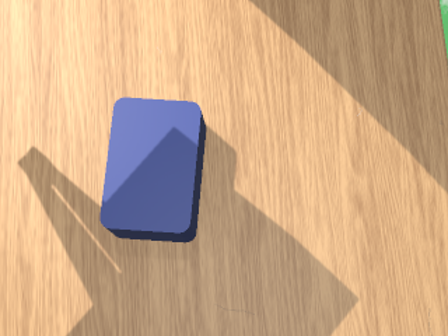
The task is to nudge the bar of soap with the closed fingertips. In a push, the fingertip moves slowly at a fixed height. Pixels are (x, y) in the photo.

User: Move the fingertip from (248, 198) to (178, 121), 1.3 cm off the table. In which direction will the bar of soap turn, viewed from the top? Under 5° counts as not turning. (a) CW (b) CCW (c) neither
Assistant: b
